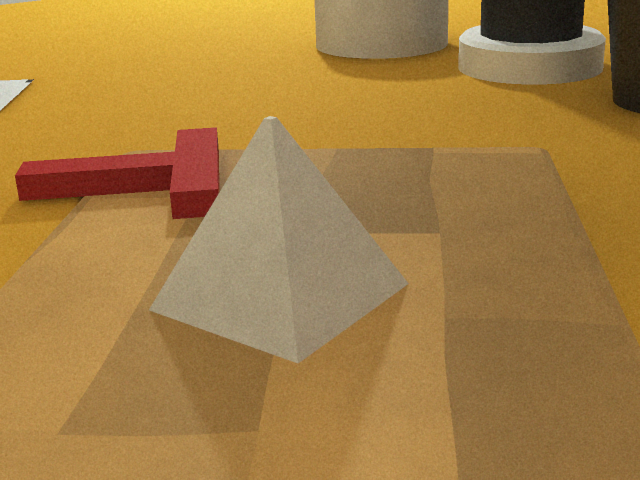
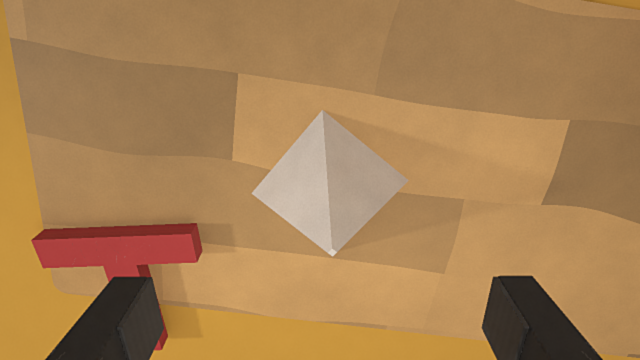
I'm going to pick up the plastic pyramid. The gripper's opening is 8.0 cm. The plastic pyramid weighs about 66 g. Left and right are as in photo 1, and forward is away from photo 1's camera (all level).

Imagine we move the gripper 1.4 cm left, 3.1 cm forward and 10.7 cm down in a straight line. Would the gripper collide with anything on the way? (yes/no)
yes
